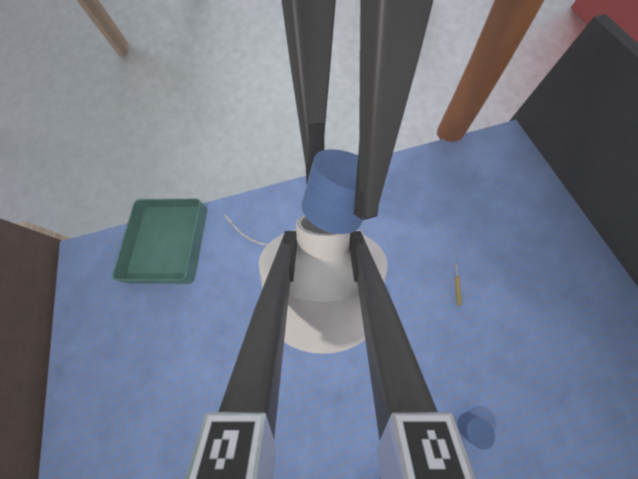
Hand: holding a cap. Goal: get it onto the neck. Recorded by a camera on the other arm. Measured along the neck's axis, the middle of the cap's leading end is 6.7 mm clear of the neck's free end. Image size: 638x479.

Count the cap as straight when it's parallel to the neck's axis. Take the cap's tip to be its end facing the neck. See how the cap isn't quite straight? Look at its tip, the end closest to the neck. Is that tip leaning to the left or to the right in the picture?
Left
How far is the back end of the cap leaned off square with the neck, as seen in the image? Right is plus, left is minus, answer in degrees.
15°
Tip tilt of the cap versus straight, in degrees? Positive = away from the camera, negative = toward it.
+14°
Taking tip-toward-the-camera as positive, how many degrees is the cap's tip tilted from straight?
-14 degrees
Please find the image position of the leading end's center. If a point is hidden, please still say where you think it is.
(332, 211)
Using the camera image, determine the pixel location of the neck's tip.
(323, 222)
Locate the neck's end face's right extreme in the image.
(349, 222)
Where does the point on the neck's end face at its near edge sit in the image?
(322, 235)
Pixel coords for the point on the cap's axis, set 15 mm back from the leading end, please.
(340, 190)
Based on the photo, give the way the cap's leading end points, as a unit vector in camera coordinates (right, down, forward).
[-0.26, 0.67, 0.69]
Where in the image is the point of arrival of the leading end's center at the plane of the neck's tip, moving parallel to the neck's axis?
(331, 221)
